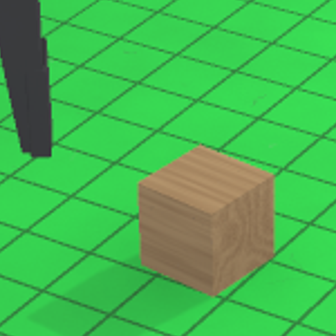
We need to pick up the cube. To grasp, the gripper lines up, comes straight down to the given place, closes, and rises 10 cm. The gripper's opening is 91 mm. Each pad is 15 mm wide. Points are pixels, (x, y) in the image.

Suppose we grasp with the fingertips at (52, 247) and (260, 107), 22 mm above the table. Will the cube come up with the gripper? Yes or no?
Yes
